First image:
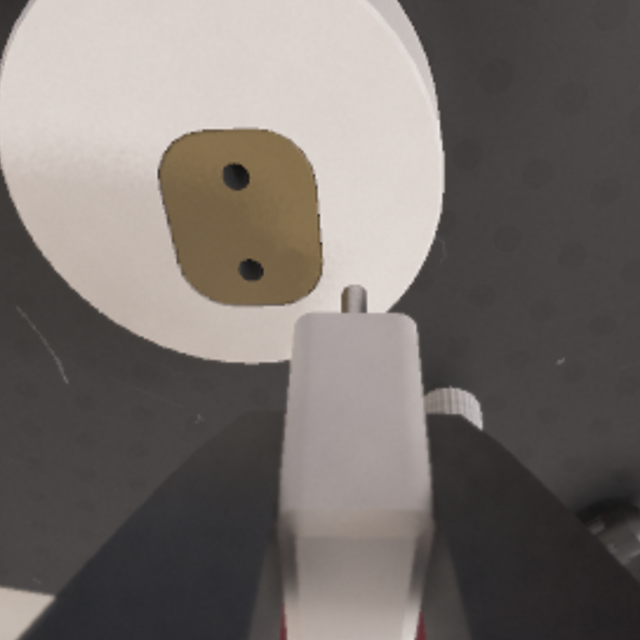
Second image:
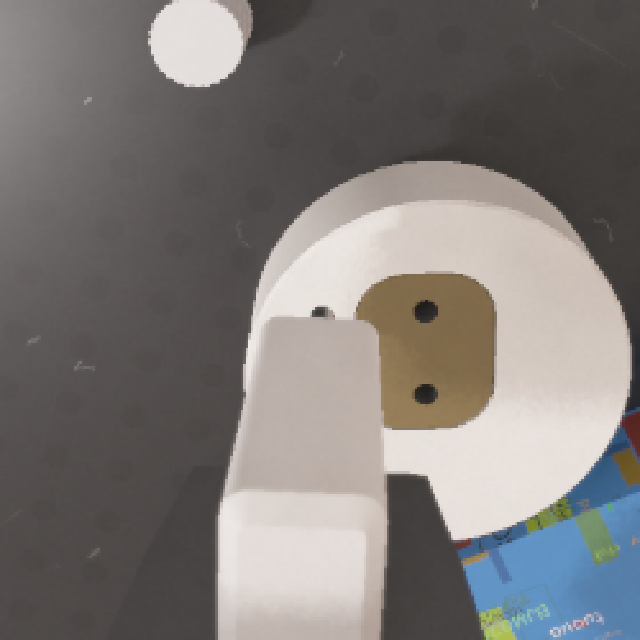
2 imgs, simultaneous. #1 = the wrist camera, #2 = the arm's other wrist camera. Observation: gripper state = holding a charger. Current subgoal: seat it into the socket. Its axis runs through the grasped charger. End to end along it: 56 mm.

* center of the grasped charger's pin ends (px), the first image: (353, 337)
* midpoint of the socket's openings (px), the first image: (243, 225)
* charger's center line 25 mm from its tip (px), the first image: (352, 440)
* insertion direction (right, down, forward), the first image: [0.04, -0.71, 0.70]
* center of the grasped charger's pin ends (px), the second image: (320, 365)
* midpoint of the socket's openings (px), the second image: (425, 353)
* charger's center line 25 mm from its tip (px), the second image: (312, 467)
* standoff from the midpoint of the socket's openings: 19.2 mm
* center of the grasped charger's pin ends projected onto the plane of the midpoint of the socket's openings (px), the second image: (321, 304)
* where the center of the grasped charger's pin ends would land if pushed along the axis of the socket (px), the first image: (356, 278)
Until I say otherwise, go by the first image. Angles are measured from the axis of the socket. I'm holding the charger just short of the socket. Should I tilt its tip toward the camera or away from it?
Away from the camera.
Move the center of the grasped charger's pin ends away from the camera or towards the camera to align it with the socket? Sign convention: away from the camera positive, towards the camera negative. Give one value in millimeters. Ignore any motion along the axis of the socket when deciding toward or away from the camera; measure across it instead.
-6.5
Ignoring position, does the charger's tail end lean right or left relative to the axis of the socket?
right
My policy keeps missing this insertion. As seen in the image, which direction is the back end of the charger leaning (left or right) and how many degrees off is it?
Right, 2.7 degrees
